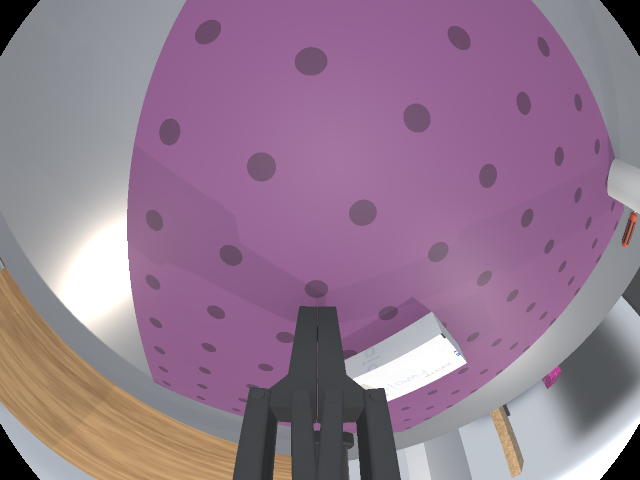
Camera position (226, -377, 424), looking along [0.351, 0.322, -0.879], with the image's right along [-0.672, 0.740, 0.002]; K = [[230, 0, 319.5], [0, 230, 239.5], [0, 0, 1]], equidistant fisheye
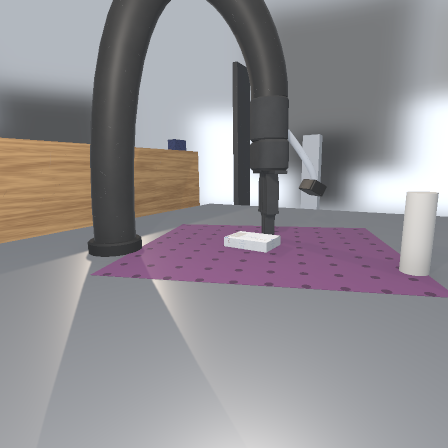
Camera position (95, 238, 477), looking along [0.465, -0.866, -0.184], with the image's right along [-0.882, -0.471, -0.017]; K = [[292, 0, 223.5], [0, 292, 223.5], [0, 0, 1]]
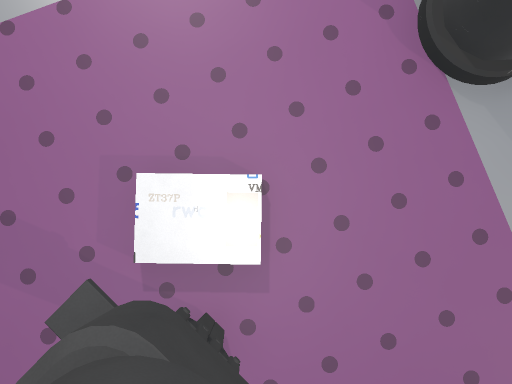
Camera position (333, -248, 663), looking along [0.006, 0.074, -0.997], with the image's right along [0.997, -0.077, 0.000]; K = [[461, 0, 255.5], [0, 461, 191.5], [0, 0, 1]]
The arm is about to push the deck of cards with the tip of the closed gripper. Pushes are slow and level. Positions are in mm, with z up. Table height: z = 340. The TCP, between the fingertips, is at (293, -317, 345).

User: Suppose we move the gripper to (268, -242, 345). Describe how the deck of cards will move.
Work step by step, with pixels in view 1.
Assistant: The push goes from (317, 320) to (428, 346).
In view 1, it goes mostly right.
The center of mass is at (398, 369). Projected to the push's height, it's at (397, 365).
The push's line passes above the center of mass.
Pushing right, above the center of mass, turns it clockwise.
Answer: It slides, and turns clockwise by about 40° (seen from above).
